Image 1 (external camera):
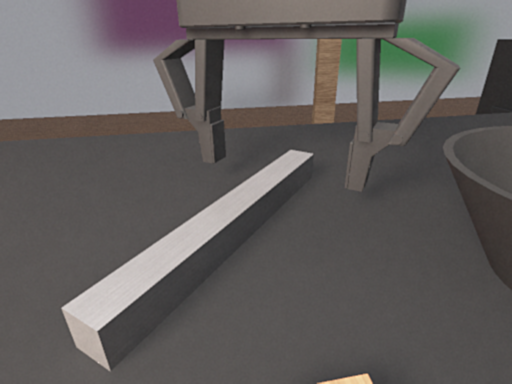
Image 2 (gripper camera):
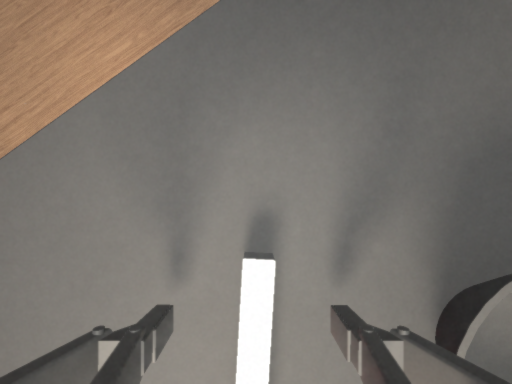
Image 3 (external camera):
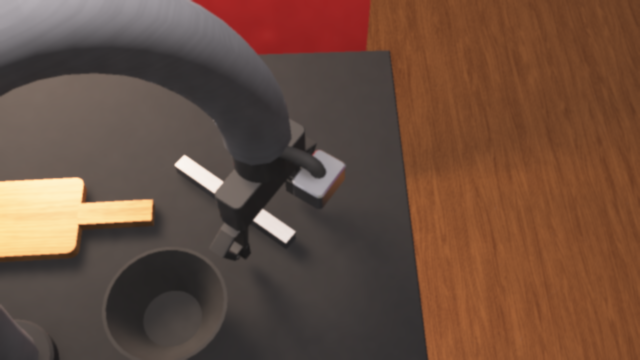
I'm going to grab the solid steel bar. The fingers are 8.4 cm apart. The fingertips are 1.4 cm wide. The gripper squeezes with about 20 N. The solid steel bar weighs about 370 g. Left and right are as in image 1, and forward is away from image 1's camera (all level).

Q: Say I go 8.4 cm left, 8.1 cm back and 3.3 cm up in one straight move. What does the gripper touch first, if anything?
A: Nothing
